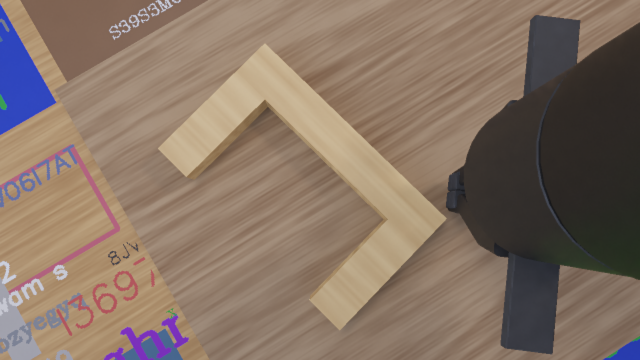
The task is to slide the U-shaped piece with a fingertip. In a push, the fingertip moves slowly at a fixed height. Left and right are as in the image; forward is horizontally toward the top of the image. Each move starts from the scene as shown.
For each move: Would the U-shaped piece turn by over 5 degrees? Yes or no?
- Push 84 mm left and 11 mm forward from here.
Yes
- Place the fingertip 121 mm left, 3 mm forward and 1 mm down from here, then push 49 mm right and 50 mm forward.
Yes
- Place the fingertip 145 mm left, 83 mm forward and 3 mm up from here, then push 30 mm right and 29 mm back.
No
